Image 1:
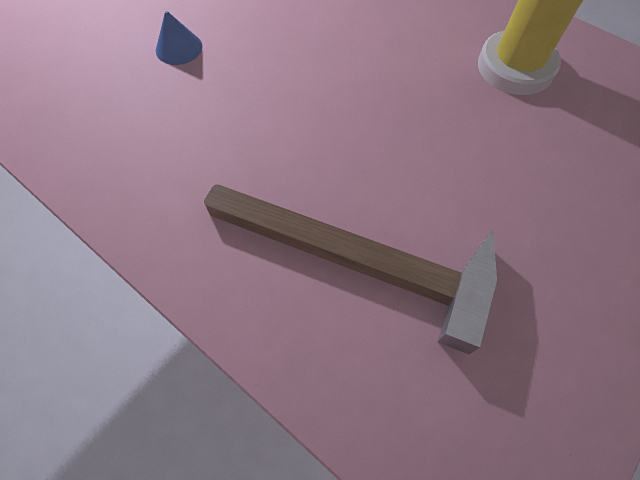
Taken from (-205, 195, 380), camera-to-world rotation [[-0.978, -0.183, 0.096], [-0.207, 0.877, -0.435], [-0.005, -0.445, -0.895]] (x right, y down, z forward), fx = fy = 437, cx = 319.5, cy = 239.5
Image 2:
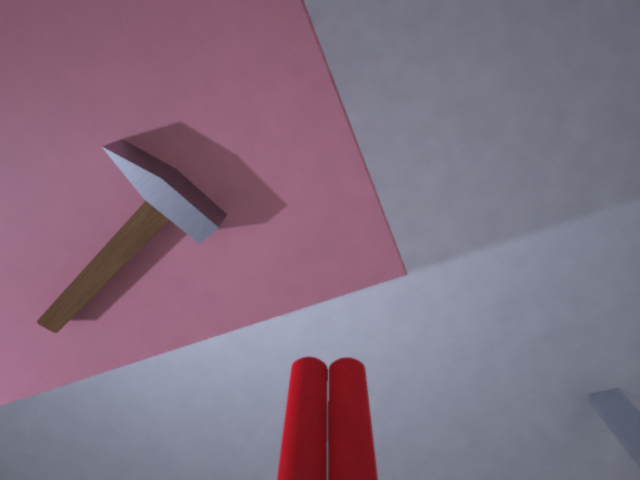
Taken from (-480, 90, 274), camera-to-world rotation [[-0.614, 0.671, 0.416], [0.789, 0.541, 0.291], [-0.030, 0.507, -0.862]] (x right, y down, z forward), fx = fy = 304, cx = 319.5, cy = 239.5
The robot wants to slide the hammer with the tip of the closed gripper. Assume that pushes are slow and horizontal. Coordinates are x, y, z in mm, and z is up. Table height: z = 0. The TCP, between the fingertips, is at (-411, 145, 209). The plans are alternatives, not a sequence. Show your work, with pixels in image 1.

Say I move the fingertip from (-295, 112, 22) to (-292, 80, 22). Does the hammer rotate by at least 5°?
Center of mass: (450, 290)
Path: (454, 369) to (453, 329)
Looking along the push, its line passes 1 mm left of the center of mass.
That leaves almost no lever to turn it.
Answer: No

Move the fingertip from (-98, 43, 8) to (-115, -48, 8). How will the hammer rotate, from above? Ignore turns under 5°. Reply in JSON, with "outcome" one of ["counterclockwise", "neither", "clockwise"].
Center of mass: (450, 290)
Path: (243, 253) to (284, 178)
Looking along the push, its line passes 188 mm left of the center of mass.
Pushing on the left turns it clockwise.
Answer: {"outcome": "clockwise"}

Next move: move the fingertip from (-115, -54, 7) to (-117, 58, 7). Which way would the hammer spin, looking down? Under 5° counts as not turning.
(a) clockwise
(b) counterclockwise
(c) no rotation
Center of mass: (450, 290)
Path: (285, 173) to (258, 272)
Looking along the push, its line passes 173 mm right of the center of mass.
Pushing on the right turns it counterclockwise.
Answer: b

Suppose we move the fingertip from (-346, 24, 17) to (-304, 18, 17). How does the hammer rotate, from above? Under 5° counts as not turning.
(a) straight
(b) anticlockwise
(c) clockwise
Center of mass: (450, 290)
Path: (517, 282) to (469, 266)
Looking along the push, its line passes 26 mm right of the center of mass.
Pushing on the right turns it counterclockwise.
Answer: b

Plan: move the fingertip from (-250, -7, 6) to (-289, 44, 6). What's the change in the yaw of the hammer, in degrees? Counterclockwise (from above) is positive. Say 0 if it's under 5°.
Center of mass: (450, 290)
Path: (411, 237) to (447, 294)
Looking along the push, its line passes 1 mm right of the center of mass.
The fingertip meets that side 48° from head-on, so it slides along it, and the force ends up right of the center of mass.
That turns it counterclockwise.
Answer: 13

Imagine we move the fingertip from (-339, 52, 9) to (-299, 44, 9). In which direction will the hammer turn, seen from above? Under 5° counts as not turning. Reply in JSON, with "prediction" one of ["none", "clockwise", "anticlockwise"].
Center of mass: (450, 290)
Path: (506, 313) to (460, 296)
The line of the push goes through the center of mass.
That leaves almost no lever to turn it.
Answer: {"prediction": "none"}
